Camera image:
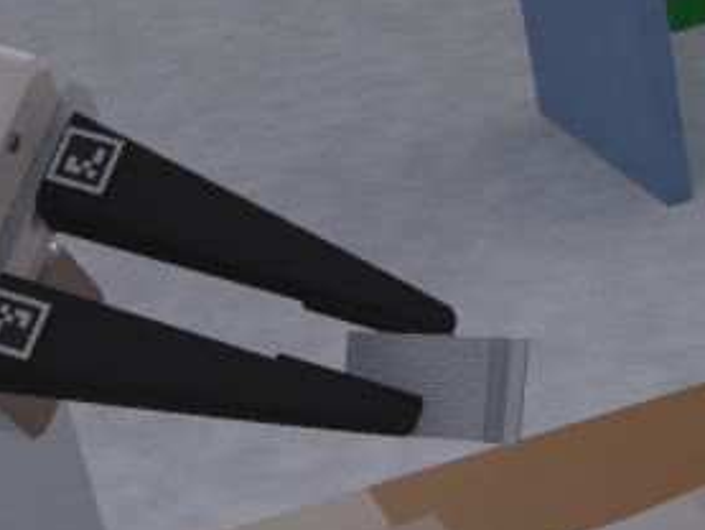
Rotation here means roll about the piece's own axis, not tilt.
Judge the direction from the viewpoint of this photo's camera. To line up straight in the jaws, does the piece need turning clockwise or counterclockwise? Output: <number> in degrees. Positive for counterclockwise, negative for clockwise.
-25.2
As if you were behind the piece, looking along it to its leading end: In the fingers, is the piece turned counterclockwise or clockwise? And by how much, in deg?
25.2 degrees clockwise
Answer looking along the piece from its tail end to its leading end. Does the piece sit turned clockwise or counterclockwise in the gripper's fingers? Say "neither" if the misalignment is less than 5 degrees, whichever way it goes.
Clockwise
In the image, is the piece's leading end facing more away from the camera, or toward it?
Toward
